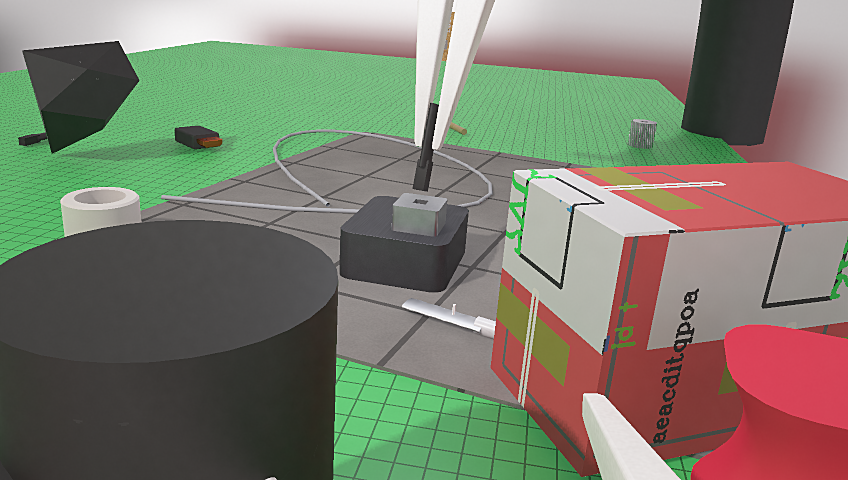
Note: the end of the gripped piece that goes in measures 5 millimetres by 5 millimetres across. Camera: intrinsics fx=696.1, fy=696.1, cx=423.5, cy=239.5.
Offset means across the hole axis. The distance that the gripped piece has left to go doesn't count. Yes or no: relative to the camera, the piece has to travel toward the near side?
Yes

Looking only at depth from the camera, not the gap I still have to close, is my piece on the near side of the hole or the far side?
It's on the far side.

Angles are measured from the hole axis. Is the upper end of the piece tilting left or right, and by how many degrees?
Right, 7 degrees

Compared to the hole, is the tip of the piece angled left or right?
Left.

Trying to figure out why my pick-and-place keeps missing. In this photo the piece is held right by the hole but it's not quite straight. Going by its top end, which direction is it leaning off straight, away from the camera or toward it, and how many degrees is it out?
Away from the camera, 17°
